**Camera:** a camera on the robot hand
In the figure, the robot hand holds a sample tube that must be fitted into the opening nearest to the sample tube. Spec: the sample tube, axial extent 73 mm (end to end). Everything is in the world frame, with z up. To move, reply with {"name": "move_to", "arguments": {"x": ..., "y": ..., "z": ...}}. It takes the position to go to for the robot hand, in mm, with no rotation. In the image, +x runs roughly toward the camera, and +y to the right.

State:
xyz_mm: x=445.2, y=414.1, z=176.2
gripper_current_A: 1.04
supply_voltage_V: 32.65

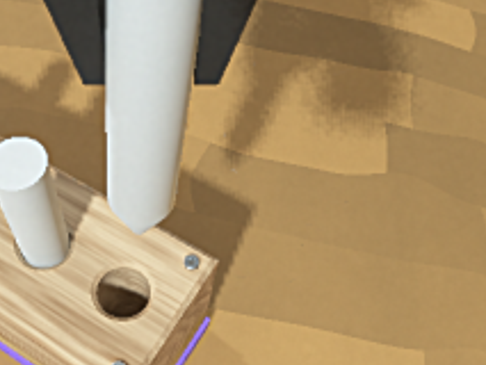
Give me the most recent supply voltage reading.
32.65 V
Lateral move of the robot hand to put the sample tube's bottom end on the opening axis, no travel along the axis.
{"name": "move_to", "arguments": {"x": 448.0, "y": 408.6, "z": 176.2}}
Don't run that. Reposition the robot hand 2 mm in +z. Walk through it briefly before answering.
Now at x=445.2, y=414.1, z=176.2
Move by x=0.0, y=0.0, z=2.0
x: 445.2 + 0.0 = 445.2
y: 414.1 + 0.0 = 414.1
z: 176.2 + 2.0 = 178.2
Answer: {"name": "move_to", "arguments": {"x": 445.2, "y": 414.1, "z": 178.2}}
